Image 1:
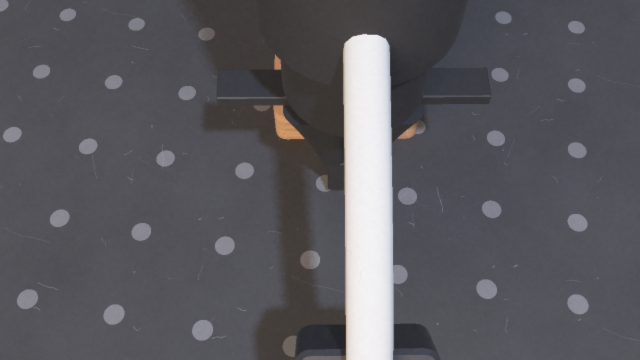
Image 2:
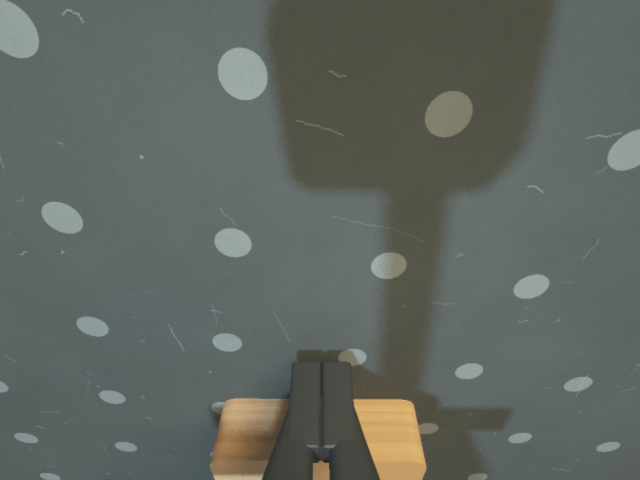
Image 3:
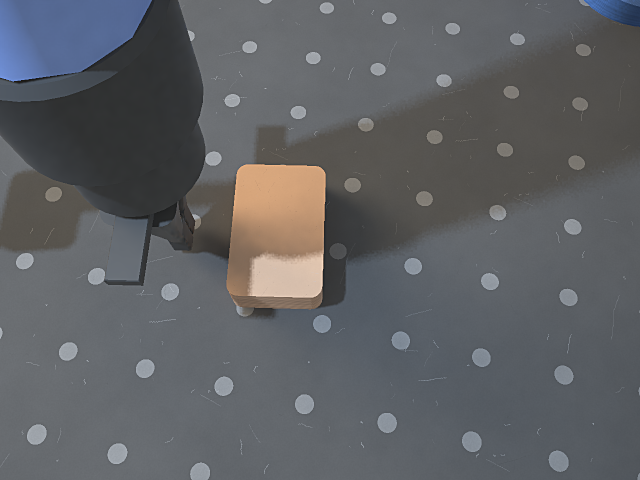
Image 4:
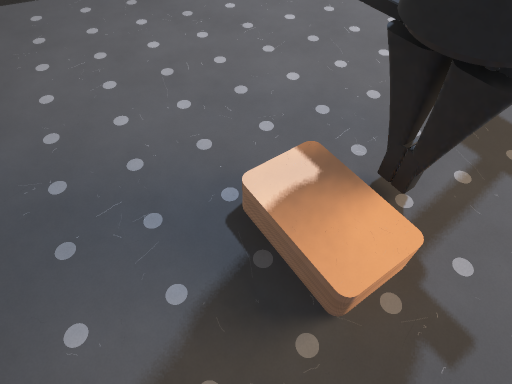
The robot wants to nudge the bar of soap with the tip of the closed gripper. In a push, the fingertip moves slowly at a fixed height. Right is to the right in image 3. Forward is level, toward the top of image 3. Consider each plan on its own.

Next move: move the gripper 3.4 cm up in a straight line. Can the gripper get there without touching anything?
Yes

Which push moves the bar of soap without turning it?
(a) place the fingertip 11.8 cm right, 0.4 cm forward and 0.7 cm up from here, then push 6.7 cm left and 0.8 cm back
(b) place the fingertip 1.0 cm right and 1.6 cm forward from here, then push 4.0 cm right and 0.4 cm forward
(a)

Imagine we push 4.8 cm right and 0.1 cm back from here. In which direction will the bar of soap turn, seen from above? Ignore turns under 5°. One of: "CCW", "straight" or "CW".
straight

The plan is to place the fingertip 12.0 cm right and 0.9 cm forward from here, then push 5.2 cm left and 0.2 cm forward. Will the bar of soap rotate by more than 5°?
Yes.

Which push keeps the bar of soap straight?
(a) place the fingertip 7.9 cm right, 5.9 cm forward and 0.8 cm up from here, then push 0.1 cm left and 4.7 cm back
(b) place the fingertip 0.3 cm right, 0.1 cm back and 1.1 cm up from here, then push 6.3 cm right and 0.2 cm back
(b)

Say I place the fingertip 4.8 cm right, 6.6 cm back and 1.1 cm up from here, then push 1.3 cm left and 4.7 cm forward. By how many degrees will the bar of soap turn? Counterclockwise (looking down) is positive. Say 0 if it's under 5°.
-21

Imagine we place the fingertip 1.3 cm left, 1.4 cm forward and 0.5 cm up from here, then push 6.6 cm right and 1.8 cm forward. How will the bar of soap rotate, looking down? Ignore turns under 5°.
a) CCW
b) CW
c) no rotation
b

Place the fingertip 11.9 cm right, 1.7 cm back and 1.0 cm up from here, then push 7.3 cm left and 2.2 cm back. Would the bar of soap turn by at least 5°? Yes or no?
Yes
